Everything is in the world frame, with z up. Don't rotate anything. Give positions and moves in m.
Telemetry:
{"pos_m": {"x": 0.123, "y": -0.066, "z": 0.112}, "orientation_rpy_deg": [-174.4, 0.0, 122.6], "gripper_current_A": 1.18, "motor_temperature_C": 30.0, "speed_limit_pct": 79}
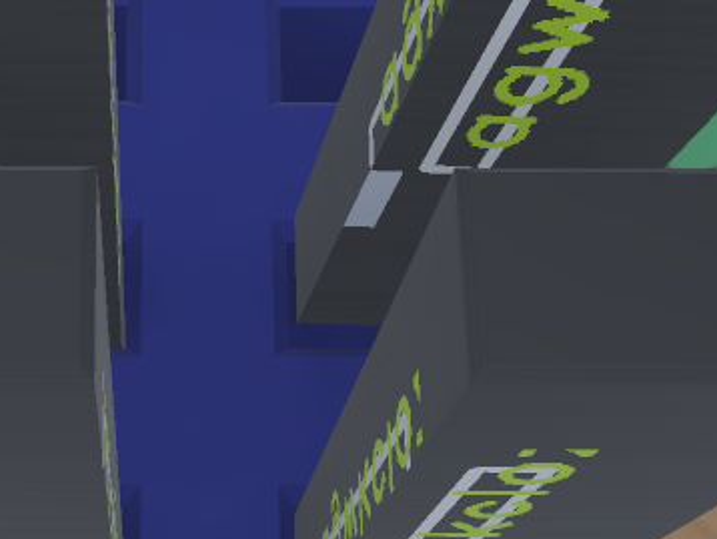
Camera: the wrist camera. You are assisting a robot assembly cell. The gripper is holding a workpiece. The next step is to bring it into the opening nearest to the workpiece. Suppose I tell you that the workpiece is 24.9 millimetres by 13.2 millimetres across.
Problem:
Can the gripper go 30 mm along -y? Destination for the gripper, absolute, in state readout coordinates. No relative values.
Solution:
{"x": 0.123, "y": -0.096, "z": 0.112}

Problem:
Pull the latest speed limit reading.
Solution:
79%
